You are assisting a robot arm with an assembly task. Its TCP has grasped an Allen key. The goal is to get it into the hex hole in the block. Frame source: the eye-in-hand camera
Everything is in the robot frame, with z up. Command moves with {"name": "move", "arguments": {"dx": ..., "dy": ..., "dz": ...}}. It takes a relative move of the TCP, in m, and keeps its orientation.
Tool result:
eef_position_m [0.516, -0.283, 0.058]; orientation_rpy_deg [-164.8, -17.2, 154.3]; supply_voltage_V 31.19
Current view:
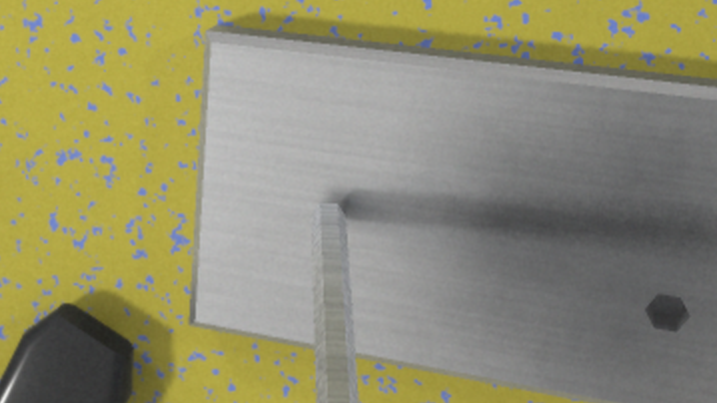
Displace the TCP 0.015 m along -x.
{"name": "move", "arguments": {"dx": -0.015, "dy": 0.000, "dz": 0.000}}
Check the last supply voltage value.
31.19 V
